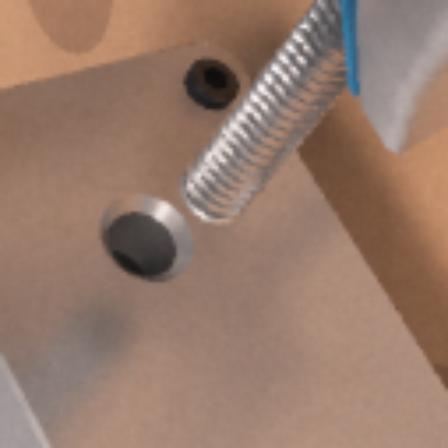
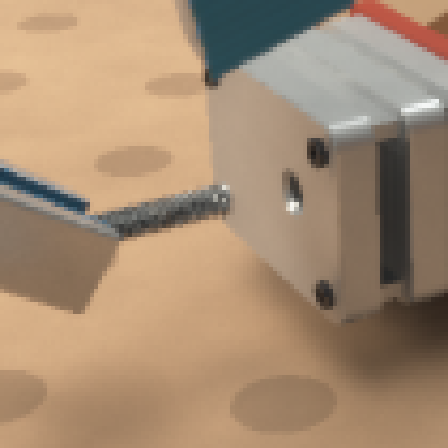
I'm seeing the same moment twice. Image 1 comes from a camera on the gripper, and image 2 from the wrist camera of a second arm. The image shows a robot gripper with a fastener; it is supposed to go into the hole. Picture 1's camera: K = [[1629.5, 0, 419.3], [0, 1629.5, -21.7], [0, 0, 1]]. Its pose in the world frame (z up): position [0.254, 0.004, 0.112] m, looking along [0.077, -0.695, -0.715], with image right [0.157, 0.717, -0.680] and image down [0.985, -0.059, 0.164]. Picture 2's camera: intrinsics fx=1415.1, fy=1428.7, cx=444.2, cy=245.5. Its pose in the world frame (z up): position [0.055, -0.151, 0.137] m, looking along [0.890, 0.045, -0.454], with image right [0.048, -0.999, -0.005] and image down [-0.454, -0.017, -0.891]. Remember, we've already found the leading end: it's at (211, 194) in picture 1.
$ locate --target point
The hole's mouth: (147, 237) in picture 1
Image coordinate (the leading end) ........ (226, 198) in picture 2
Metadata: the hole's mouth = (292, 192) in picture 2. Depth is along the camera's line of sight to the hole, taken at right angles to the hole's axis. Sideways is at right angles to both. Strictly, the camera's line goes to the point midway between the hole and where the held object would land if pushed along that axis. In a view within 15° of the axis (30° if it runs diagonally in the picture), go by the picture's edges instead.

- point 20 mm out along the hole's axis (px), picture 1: (247, 107)
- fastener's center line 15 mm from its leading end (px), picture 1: (295, 90)
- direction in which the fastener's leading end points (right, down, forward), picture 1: [-0.50, 0.61, 0.62]
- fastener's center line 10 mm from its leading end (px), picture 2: (173, 211)
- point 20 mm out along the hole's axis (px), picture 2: (187, 219)
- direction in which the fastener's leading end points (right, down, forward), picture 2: [0.85, -0.24, 0.47]
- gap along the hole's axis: 11.5 mm
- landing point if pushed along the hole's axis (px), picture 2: (285, 183)
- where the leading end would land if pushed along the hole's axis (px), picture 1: (155, 265)

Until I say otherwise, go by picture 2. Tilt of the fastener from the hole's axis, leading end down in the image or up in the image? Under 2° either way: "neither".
neither

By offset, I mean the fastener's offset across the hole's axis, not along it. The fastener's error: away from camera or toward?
Away from the camera.

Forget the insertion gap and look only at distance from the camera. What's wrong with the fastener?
Too far from the camera.

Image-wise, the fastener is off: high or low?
High

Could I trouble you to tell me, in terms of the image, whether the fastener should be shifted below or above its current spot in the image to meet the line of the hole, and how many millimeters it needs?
Below, 1.9 mm

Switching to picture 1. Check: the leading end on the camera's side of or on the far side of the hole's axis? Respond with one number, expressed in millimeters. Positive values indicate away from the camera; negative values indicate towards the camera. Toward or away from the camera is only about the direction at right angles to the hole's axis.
-1.9

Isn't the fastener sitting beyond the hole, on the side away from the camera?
No
